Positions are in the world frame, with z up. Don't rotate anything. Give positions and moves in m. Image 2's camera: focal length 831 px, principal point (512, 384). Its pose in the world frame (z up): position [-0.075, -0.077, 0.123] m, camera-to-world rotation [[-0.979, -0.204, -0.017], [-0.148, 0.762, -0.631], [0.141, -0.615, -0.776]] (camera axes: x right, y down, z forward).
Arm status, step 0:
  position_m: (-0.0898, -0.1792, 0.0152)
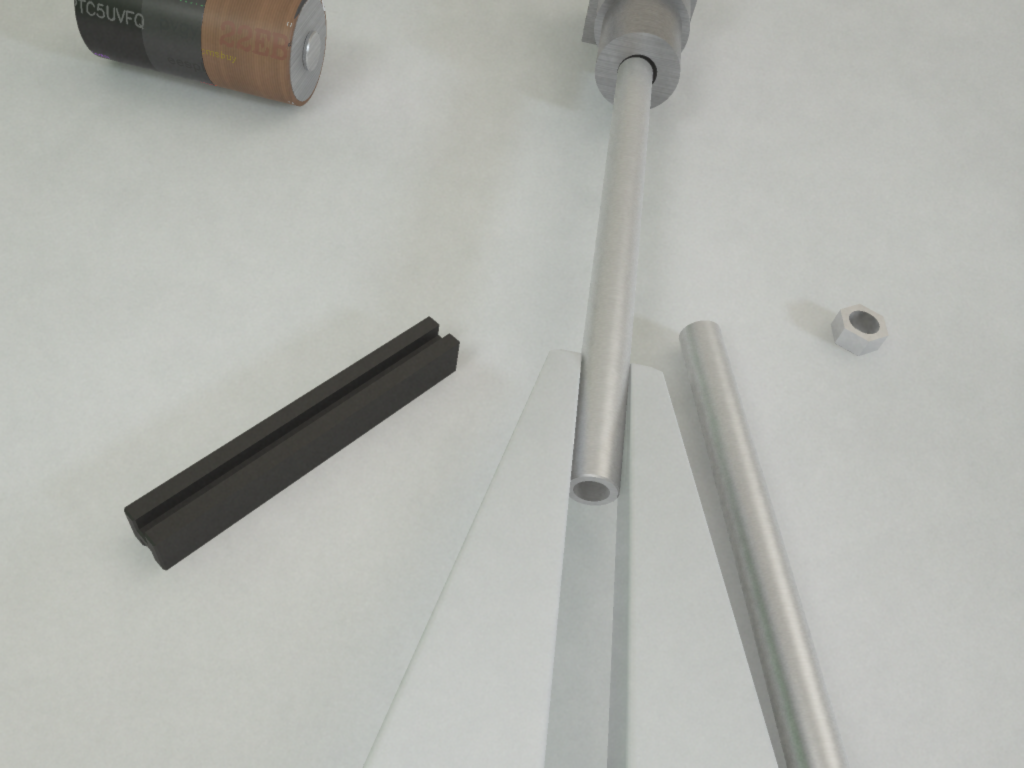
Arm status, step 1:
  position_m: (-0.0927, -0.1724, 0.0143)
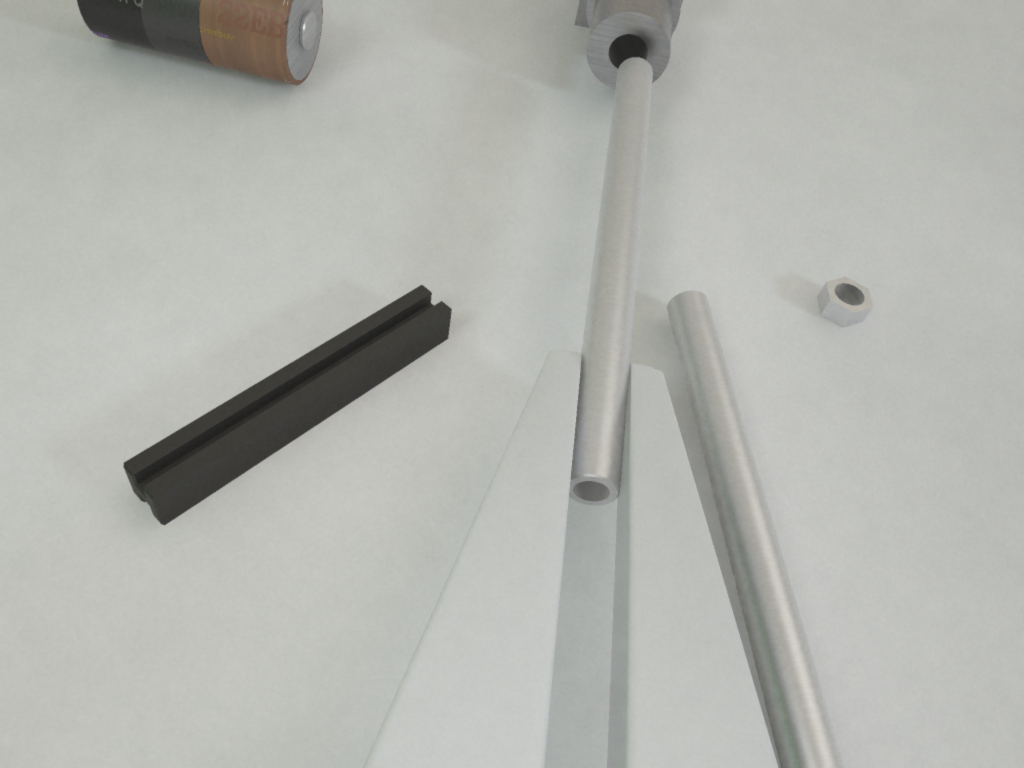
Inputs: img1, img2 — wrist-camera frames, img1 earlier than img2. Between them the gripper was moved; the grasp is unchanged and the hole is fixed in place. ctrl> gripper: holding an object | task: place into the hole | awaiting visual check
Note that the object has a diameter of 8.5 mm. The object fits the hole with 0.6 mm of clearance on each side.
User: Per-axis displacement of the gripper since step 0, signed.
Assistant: (-0.0029, 0.0068, -0.0009)

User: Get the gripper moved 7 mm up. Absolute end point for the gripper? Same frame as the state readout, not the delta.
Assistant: (-0.0927, -0.1724, 0.0213)
